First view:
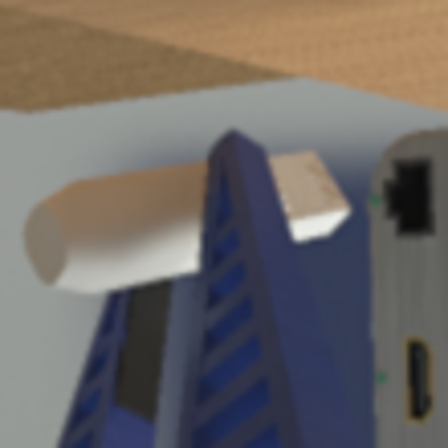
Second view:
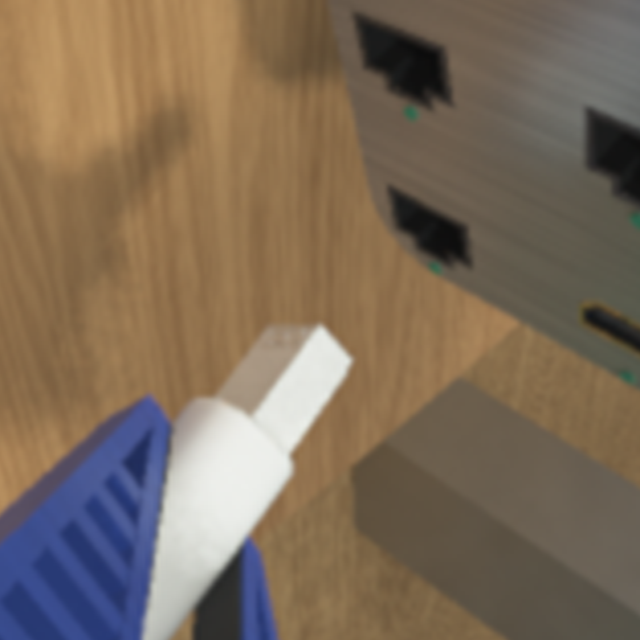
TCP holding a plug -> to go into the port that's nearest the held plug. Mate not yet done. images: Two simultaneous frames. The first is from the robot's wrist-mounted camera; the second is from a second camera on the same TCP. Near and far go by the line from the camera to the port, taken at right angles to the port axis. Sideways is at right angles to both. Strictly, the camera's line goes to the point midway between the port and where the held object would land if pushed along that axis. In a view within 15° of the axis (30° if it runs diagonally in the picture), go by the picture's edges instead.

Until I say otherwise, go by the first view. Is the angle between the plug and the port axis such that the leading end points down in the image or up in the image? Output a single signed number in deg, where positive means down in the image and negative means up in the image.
-9
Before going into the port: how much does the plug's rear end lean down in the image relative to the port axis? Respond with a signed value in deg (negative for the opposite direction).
9
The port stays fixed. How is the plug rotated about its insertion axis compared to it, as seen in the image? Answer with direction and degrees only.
counterclockwise 33 degrees
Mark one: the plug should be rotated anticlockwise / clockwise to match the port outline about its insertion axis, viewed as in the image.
clockwise
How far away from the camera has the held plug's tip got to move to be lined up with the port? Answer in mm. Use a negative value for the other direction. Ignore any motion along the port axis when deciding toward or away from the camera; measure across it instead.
-0.3
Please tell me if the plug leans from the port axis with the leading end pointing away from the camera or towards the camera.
towards
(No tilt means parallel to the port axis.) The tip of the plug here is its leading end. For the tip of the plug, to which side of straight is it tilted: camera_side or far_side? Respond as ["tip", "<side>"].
["tip", "camera_side"]
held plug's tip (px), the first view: (322, 191)
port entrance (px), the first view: (413, 197)
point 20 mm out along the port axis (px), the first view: (338, 195)
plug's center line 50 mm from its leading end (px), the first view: (56, 242)
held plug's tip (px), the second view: (310, 341)
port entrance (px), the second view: (429, 227)
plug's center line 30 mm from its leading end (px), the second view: (170, 530)
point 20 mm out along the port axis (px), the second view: (332, 324)
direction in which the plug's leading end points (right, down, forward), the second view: [0.59, -0.71, 0.38]
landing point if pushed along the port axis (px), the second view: (426, 226)
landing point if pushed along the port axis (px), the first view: (412, 194)
